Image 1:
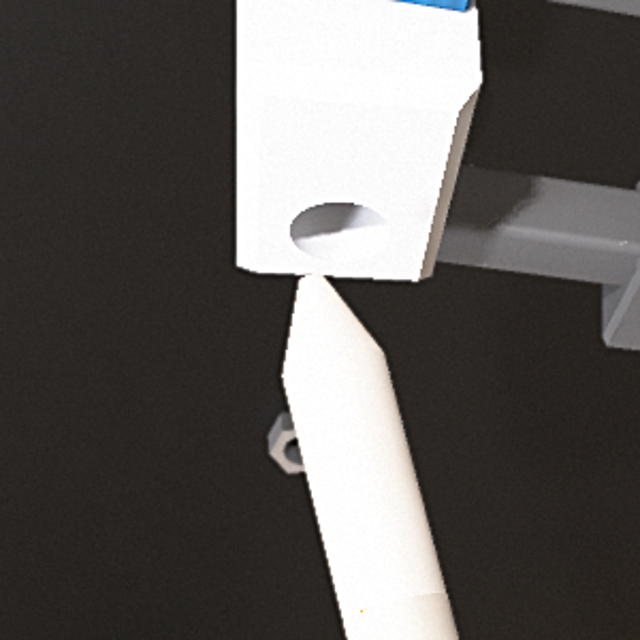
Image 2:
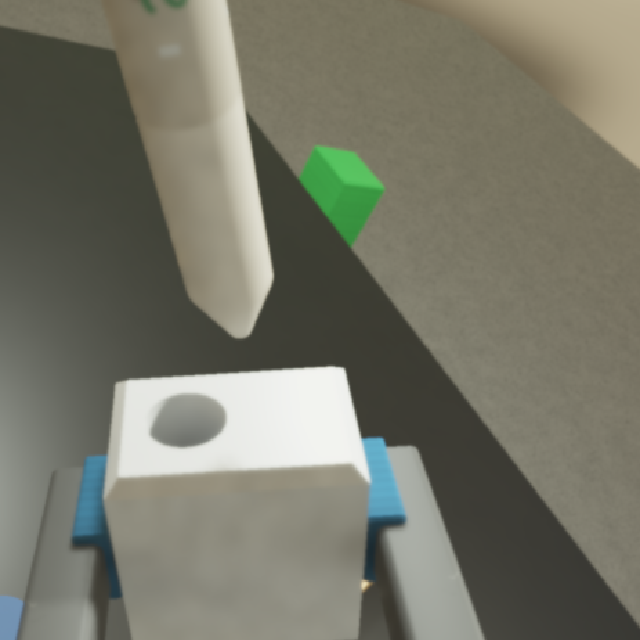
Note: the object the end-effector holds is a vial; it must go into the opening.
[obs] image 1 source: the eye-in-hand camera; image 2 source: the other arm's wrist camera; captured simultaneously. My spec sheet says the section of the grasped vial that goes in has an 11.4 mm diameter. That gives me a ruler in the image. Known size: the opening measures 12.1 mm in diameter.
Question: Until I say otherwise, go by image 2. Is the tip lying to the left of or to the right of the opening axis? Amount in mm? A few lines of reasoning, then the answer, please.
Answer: Tip at (240, 330), opening at (186, 419)
Gap along the axis ≈ 12.4 mm
Pushed straight in, it lands at (244, 397)
Its miss has a component of 59.5 px to the right
Scale that way ≈ 6.79 px/mm
Offset = 59.5 / 6.79 = 8.8 mm
So: right, 8.8 mm

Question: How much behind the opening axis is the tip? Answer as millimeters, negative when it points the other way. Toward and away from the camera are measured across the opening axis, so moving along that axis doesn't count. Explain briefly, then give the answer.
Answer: Image 2: tip at (240, 330), opening at (186, 419)
Image 1: tip at (312, 280), opening at (339, 232)
Let g be the gap along the axis, d the offset away from image 2's camera, and s the offset to the right in image 2
s ≈ 8.8 mm
In image 2 it looks 11.5 mm out along the axis: 0.75 g + 0.67 d - 0.03 s = 11.5
In image 1 it looks -3.2 mm across the axis (right is positive): -1.0 d + 0.07 s = -3.2
Solving: g = 12.3 mm, d = 3.8 mm
So: 3.8

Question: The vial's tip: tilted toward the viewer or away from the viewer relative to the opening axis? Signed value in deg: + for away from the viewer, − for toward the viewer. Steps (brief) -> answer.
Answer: If it were straight, the vial would be seen about 54° from end-on
It's seen about 41° from end-on
Its rear end leans 54 - 41 = 13° toward the viewer, so its tip points away from the viewer
So: 13

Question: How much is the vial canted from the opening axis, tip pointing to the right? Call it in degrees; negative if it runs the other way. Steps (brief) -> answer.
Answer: Tip at (240, 330)
30 mm back along its center line: (200, 158)
If it were straight, that would be at (230, 124)
The difference has a component of 33.3 px to the left
At about 8.68 px/mm, that's 33.3 / 8.68 = 3.8 mm
Its rear end leans asin(3.8 / 30) = 7° that way, so its tip points to the right
So: 7
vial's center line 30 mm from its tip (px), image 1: (377, 538)
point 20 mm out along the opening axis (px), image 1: (344, 381)
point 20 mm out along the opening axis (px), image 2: (173, 305)
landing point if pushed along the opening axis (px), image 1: (310, 185)

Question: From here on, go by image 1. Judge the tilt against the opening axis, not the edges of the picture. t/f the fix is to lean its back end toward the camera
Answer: true

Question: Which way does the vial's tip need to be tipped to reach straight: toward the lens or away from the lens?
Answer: Away from the lens, by 8°.
